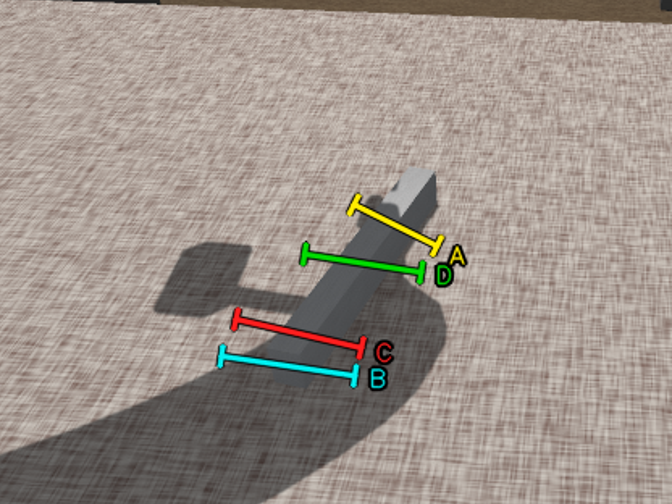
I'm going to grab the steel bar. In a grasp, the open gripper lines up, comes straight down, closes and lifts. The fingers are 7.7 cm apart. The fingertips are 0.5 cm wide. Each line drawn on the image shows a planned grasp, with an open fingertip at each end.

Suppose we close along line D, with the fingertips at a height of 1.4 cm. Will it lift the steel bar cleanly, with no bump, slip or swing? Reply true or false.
true
